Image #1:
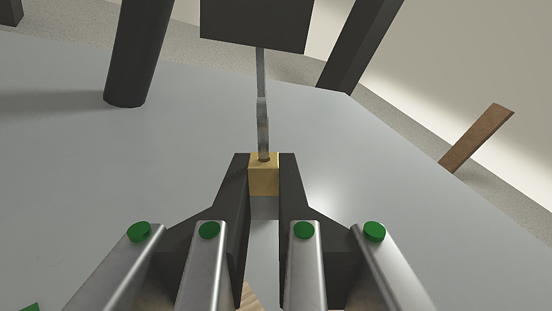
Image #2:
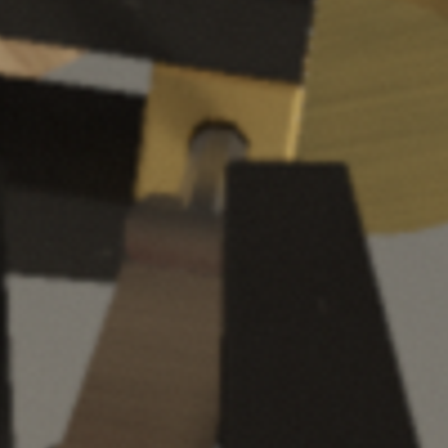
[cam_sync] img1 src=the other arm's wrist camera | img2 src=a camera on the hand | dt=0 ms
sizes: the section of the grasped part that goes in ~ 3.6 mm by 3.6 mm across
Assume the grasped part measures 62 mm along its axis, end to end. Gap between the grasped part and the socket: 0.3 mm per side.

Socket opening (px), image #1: (263, 158)
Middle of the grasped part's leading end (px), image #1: (263, 156)
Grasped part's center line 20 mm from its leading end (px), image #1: (262, 97)
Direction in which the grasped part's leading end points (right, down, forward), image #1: [0.00, 0.86, 0.52]
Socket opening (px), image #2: (217, 148)
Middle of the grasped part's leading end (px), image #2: (218, 153)
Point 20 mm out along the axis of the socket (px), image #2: (183, 271)
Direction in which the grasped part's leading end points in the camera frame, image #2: [0.11, -0.36, 0.93]
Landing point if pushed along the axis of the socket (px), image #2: (219, 148)
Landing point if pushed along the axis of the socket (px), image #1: (263, 158)
